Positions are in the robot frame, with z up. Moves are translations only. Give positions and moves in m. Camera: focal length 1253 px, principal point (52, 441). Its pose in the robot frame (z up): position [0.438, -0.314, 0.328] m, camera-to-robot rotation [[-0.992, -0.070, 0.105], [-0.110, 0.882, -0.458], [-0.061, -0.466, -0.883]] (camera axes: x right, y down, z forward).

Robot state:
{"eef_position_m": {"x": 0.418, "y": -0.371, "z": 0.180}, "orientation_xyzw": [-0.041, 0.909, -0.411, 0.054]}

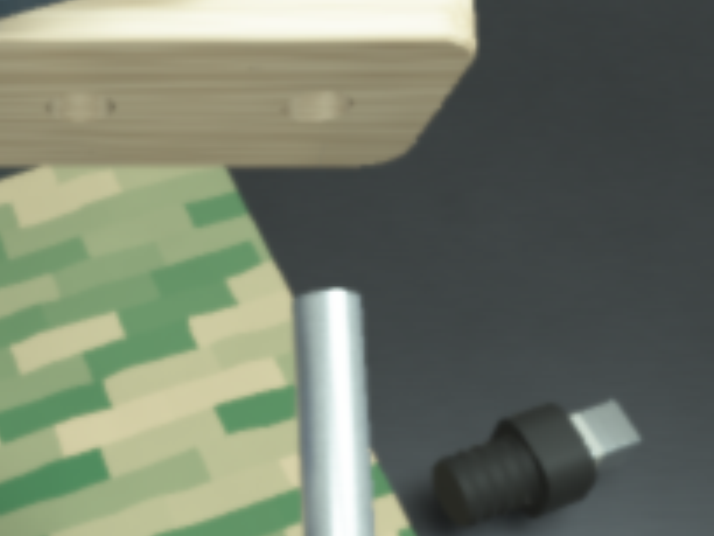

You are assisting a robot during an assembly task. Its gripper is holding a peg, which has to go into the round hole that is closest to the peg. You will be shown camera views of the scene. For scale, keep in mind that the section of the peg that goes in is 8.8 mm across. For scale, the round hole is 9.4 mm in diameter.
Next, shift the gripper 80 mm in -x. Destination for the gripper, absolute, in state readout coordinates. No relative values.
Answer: {"x": 0.338, "y": -0.371, "z": 0.180}
